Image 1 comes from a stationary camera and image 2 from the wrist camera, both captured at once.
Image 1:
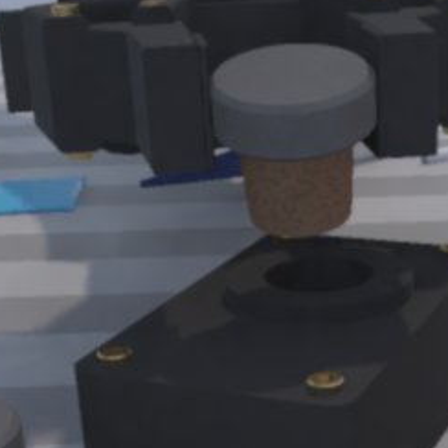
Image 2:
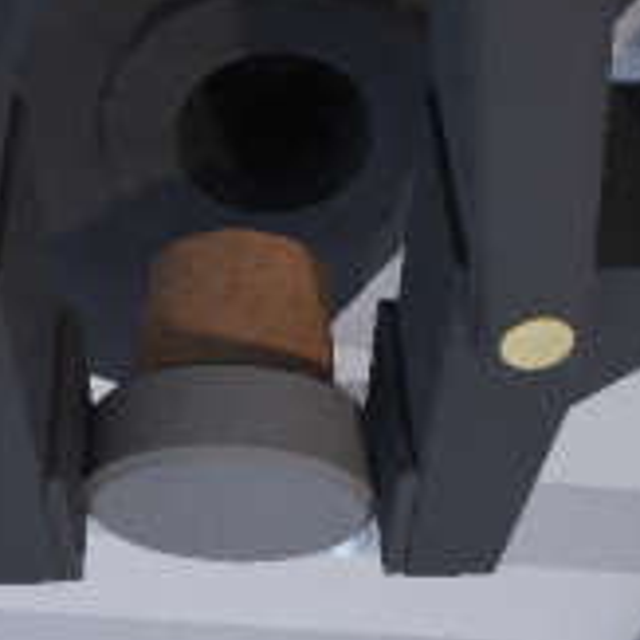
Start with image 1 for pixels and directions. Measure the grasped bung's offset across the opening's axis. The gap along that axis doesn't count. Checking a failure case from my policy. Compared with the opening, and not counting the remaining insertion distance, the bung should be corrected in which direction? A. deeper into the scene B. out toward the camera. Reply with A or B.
A
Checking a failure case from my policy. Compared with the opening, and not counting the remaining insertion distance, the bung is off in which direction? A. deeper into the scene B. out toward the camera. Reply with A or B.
B
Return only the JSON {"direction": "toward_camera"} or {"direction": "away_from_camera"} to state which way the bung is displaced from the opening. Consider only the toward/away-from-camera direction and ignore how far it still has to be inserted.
{"direction": "toward_camera"}
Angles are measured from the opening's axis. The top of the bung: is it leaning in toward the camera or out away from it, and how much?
In toward the camera, 13 degrees
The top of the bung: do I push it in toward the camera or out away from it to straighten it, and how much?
Out away from the camera, 13 degrees
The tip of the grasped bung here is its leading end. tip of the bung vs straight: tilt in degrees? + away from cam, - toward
+13°
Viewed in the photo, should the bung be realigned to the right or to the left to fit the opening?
Right
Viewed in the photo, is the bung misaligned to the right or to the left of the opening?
Left
